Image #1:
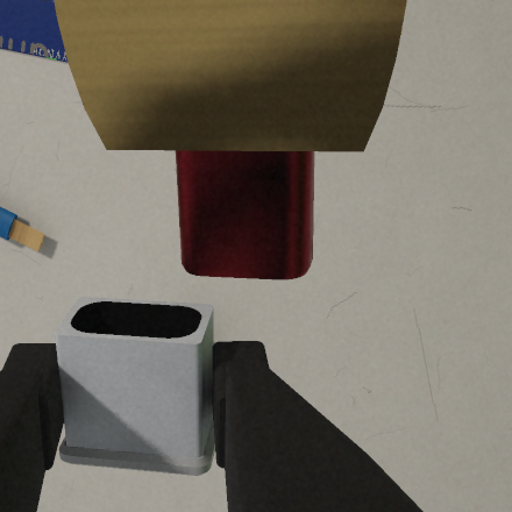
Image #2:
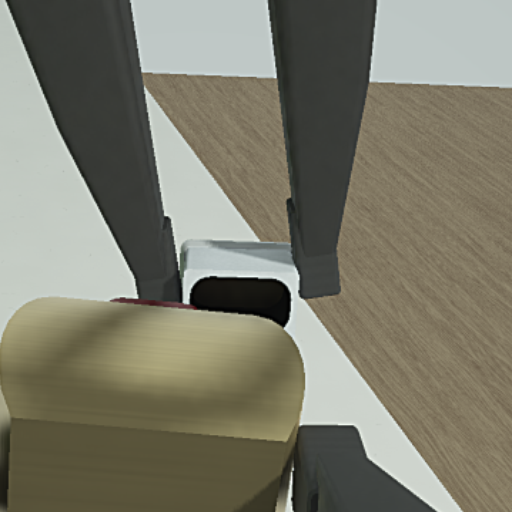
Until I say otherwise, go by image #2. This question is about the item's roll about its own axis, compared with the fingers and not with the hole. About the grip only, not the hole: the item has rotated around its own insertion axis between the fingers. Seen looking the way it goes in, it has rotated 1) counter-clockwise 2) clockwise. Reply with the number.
2
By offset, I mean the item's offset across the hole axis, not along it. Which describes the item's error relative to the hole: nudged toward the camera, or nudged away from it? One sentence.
It's nudged away from the camera.
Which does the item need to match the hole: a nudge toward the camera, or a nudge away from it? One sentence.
It needs a nudge toward the camera.
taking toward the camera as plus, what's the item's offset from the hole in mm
-2.6 mm
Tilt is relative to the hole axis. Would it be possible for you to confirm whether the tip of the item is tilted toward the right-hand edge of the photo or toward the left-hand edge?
It is tilted toward the left-hand edge.
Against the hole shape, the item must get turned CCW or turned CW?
CCW
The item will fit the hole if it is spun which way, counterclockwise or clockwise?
counterclockwise
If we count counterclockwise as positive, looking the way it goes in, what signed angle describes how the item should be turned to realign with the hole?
4.3°
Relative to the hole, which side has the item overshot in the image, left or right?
Left
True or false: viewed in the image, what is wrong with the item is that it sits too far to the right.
False
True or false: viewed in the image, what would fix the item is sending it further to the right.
True
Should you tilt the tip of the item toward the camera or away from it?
away
